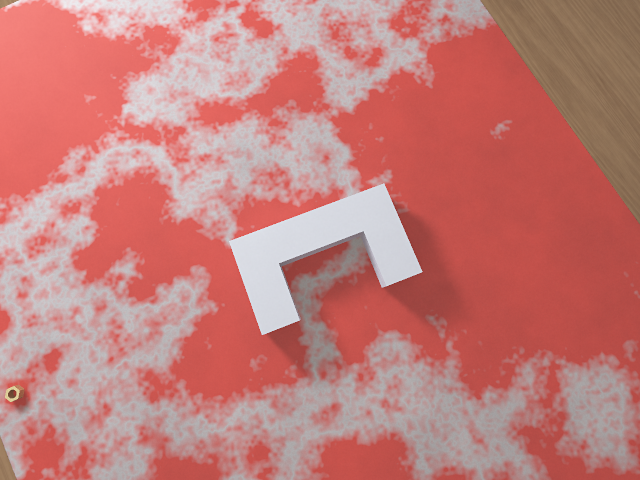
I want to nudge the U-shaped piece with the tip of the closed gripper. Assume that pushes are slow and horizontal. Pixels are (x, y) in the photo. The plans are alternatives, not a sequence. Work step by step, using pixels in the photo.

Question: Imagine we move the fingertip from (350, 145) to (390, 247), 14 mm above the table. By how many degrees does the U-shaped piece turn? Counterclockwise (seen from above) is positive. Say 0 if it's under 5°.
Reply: Center of mass: (321, 249)
Looking along the push, its line passes 49 mm left of the center of mass.
Pushing on the left turns it clockwise.
Answer: -30

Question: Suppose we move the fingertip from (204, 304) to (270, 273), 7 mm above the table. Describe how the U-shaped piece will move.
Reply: Center of mass: (321, 249)
Looking along the push, its line passes 1 mm left of the center of mass.
That leaves almost no lever to turn it.
Answer: It slides along with almost no turn.

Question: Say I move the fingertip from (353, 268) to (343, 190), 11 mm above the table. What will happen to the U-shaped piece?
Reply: Center of mass: (321, 249)
Looking along the push, its line passes 22 mm right of the center of mass.
Pushing on the right turns it counterclockwise.
Answer: It slides, and turns counterclockwise by about 30° (seen from above).

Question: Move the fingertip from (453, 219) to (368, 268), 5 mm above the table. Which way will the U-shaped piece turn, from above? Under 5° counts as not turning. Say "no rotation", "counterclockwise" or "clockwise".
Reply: Center of mass: (321, 249)
Looking along the push, its line passes 29 mm left of the center of mass.
Pushing on the left turns it clockwise.
Answer: clockwise

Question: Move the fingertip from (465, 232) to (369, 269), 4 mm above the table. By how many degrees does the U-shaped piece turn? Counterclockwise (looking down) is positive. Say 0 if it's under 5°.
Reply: Center of mass: (321, 249)
Looking along the push, its line passes 26 mm left of the center of mass.
Pushing on the left turns it clockwise.
Answer: -8

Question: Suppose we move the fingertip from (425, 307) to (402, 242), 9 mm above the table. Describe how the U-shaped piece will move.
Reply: Center of mass: (321, 249)
Looking along the push, its line passes 61 mm right of the center of mass.
Pushing on the right turns it counterclockwise.
Answer: It slides, and turns counterclockwise by about 20° (seen from above).
